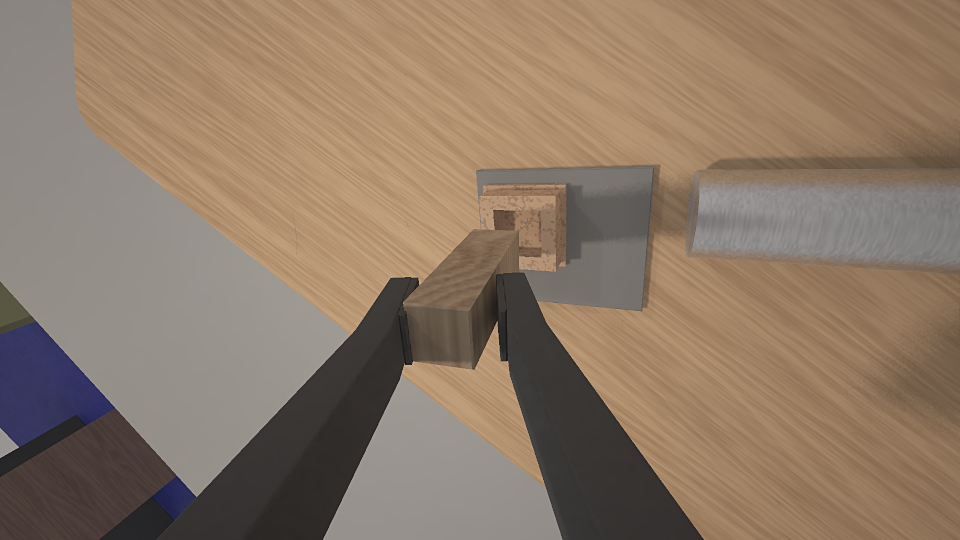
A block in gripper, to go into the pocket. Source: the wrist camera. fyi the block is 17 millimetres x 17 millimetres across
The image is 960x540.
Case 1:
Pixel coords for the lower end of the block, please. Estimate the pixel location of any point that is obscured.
[496, 251]
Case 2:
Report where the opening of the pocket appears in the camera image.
[517, 233]
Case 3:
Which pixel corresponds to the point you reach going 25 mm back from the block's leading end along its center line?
[478, 278]
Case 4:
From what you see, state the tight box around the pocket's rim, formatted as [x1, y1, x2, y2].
[493, 210, 541, 257]
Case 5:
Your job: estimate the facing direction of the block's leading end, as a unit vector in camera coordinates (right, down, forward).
[0.27, -0.38, 0.88]
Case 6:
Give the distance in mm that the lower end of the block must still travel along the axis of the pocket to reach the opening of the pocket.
18 mm
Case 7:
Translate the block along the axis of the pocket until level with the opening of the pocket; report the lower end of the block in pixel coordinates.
[511, 235]
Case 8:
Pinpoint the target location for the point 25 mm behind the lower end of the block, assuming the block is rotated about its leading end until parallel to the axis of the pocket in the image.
[471, 278]
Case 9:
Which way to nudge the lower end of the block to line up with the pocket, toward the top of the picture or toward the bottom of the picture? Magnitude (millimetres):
1 mm up
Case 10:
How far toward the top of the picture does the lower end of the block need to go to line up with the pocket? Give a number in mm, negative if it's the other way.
1
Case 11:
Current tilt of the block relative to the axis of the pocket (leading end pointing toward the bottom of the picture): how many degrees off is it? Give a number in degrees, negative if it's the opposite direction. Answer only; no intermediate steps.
1
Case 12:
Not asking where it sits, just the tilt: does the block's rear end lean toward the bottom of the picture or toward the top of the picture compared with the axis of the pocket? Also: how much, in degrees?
1 degree up
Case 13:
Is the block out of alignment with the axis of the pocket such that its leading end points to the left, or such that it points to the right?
left
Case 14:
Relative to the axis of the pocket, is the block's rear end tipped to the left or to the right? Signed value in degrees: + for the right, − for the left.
5
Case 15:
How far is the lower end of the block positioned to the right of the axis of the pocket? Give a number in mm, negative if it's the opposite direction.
-3
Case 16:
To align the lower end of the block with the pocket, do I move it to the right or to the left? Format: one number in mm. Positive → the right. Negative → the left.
3
